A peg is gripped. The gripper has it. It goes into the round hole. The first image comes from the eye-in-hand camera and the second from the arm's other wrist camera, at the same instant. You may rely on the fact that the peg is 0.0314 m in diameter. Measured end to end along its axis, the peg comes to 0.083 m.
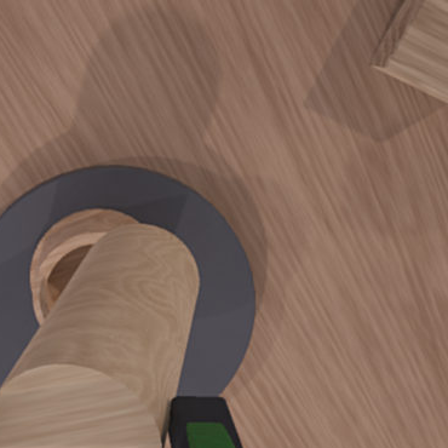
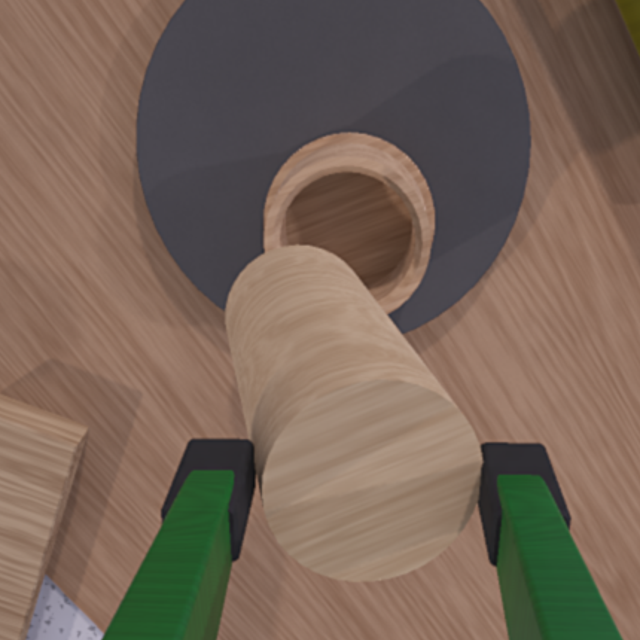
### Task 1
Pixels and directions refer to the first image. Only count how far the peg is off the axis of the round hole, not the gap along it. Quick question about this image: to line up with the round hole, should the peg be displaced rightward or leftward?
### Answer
It should be displaced leftward.

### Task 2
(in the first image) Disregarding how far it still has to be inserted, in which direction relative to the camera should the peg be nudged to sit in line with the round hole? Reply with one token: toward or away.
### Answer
away

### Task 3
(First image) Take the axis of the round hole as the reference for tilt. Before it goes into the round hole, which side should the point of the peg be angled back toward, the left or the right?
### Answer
It should be angled back toward the left.

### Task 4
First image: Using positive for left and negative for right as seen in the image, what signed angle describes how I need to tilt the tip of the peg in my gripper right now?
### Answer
12°

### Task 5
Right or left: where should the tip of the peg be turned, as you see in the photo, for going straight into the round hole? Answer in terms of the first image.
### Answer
left
